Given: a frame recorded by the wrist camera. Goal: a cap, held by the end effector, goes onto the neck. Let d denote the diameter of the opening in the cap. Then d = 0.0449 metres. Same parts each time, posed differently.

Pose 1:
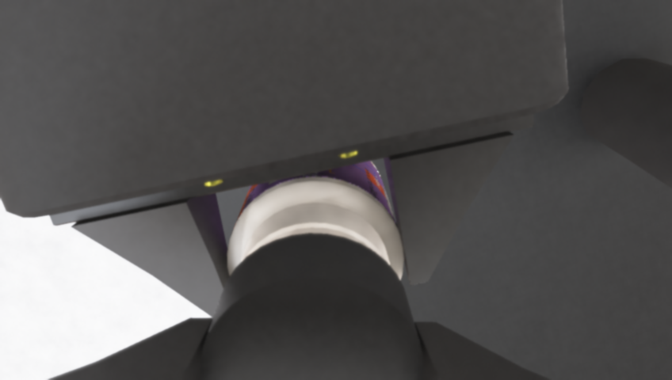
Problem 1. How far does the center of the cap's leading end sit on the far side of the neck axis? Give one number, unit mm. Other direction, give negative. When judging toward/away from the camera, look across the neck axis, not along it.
0.0
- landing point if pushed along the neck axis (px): (314, 297)

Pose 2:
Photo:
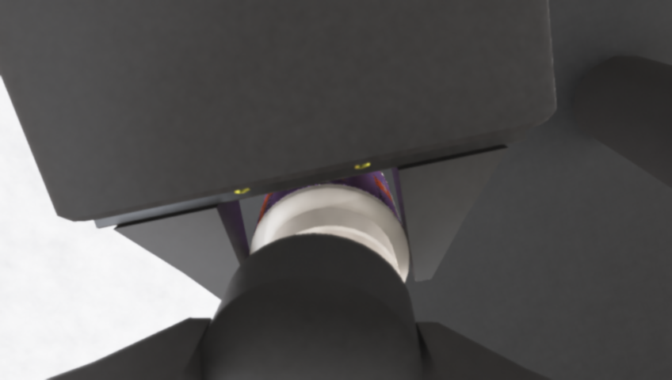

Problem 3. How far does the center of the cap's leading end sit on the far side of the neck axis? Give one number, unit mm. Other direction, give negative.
-7.3
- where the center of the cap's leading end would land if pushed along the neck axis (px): (318, 271)

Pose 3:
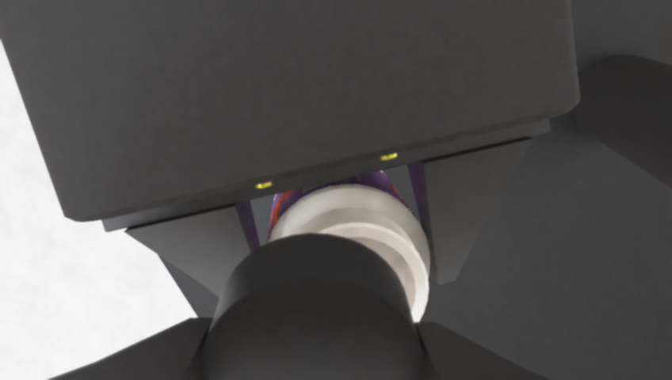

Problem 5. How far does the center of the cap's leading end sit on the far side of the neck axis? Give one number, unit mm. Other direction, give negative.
-4.2
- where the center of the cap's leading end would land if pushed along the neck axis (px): (312, 288)

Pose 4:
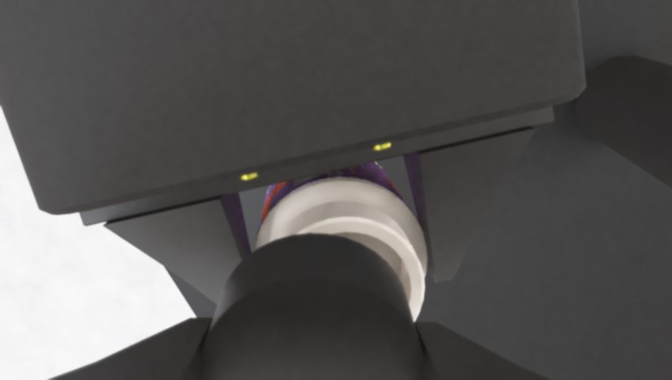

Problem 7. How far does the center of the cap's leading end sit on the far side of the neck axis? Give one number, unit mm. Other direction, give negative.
0.5
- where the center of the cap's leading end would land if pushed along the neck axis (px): (313, 299)

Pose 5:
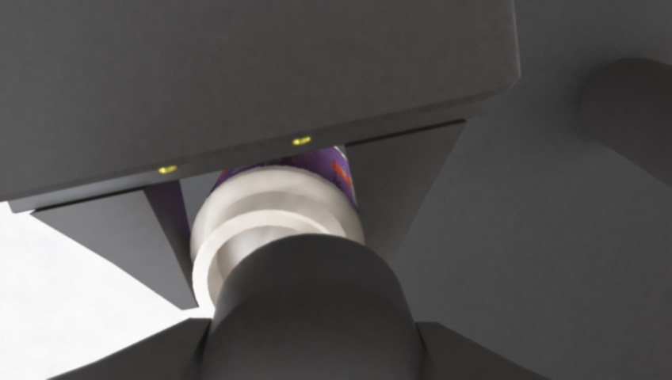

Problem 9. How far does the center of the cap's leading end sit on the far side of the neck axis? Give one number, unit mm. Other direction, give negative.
1.4
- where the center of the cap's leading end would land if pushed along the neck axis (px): (312, 293)

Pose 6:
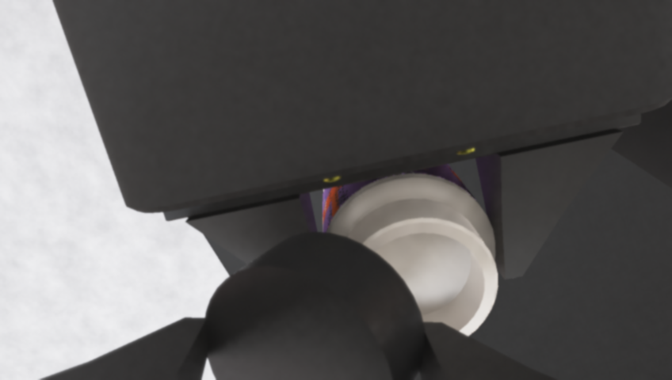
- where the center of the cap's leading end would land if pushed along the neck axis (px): (332, 293)

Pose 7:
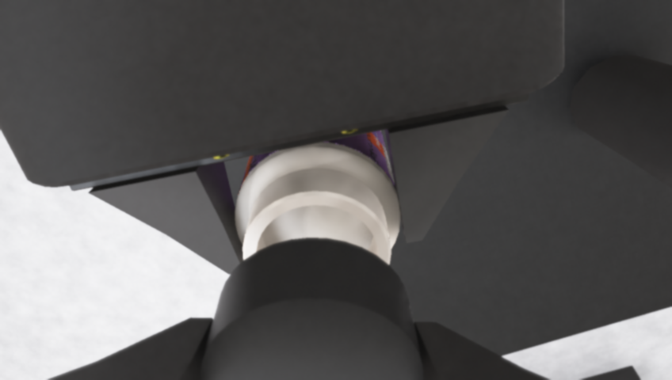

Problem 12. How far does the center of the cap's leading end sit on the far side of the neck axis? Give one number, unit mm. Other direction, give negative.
0.0
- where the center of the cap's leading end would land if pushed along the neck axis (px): (316, 257)

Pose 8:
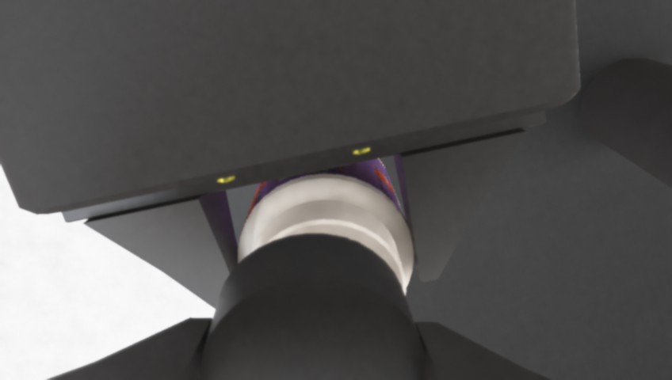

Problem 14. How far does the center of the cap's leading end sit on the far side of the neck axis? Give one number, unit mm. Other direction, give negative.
0.8
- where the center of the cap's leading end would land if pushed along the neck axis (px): (313, 296)
